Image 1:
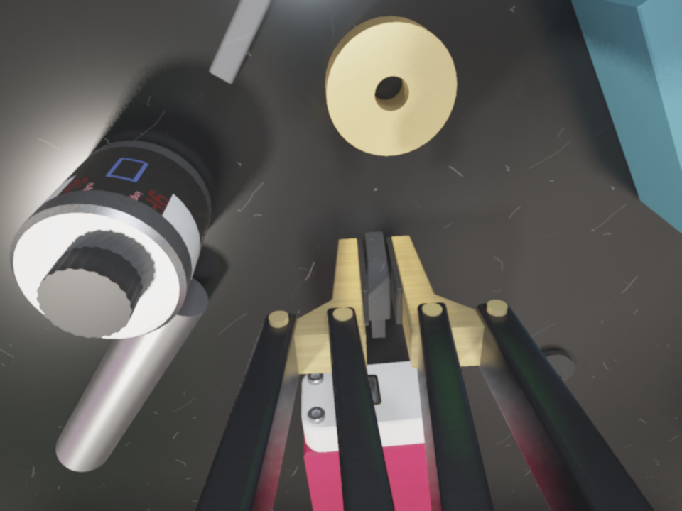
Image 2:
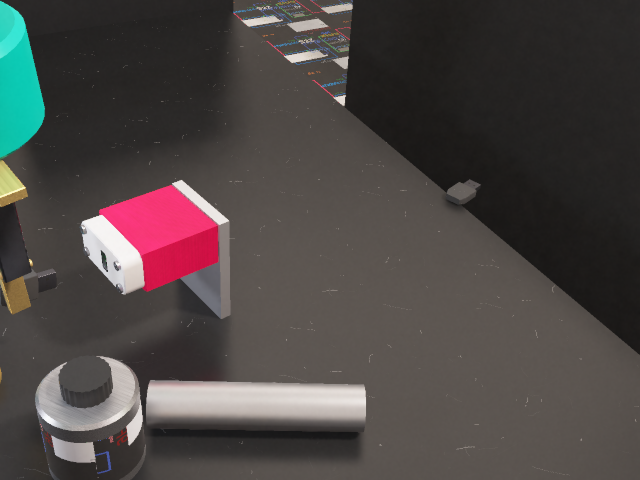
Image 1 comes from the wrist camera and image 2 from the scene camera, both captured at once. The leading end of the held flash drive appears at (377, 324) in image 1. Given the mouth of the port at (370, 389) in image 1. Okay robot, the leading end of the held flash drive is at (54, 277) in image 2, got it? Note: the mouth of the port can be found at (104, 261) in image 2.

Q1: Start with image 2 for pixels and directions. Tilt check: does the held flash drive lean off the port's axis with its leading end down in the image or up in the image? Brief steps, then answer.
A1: Leading end at (54, 277)
30 mm back along its center line: (6, 292)
If it were straight, that would be at (7, 296)
The difference has a component of 3.5 px up in the image
At about 1.69 px/mm, that's 3.5 / 1.69 = 2.1 mm
Its tail end leans asin(2.1 / 30) = 4° that way, so its leading end points down in the image
=> down

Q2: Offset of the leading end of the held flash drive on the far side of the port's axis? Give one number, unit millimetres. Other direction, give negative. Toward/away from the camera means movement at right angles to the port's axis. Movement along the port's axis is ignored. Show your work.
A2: Image 2: leading end at (54, 277), port at (104, 261)
Image 1: leading end at (377, 324), port at (370, 389)
Let g be the gap along the axis, d the offset away from image 2's camera, and s the offset downward in image 2
s ≈ -1.3 mm
In image 2 it looks 31.0 mm out along the axis: 0.95 g + 0.31 d = 31.0
In image 1 it looks 3.4 mm across the axis (right is positive): 0.71 d - 0.7 s = 3.4
Solving: g = 31.5 mm, d = 3.5 mm
=> 3.5

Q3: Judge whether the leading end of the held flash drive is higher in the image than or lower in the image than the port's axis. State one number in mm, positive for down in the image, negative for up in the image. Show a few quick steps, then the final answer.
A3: Leading end at (54, 277), port at (104, 261)
Gap along the axis ≈ 31.5 mm
Pushed straight in, it lands at (101, 259)
Its miss has a component of 2.1 px up in the image
Scale that way ≈ 1.59 px/mm
Offset = 2.1 / 1.59 = 1.3 mm
=> -1.3

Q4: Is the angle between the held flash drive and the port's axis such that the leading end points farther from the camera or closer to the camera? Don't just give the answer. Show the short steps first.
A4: If it were straight, the held flash drive would be seen about 75° from end-on
It's seen about 71° from end-on
Its tail end leans 75 - 71 = 4° closer to the camera, so its leading end points farther from the camera
=> farther
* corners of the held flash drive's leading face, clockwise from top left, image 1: (369, 312), (382, 311), (385, 337), (372, 338)
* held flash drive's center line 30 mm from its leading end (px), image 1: (375, 258)
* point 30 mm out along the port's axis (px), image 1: (368, 331)
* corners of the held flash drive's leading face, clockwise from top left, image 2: (53, 268), (56, 272), (56, 287), (53, 283)
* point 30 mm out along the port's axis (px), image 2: (59, 278)
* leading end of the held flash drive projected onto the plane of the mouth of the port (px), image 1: (379, 386)
